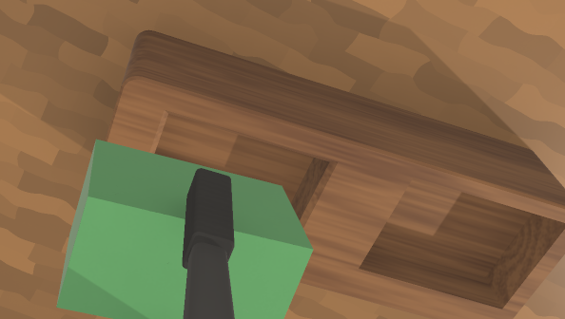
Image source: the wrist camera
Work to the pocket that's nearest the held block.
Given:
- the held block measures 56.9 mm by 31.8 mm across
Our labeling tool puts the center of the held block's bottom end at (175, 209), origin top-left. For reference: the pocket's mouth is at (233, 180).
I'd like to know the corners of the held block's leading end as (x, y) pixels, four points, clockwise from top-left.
(96, 139), (281, 185), (247, 273), (69, 233)
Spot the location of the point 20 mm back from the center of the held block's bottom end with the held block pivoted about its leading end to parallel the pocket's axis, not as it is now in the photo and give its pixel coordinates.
(171, 253)
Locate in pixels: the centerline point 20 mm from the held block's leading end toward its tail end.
(180, 244)
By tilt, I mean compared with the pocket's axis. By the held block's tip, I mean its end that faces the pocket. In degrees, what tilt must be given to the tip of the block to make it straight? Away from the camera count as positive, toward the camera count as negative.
-8°
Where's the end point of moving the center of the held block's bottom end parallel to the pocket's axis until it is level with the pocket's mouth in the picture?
(181, 142)
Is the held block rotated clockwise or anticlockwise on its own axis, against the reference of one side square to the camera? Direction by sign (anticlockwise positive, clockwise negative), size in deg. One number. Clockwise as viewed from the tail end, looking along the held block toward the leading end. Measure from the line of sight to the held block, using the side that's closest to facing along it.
-23
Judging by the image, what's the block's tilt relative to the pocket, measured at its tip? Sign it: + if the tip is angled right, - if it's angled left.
-7°
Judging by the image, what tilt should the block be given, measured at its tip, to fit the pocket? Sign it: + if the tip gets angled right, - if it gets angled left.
7°
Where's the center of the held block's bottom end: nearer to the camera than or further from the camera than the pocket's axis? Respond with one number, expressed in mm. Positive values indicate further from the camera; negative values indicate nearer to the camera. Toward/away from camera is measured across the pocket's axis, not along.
-16
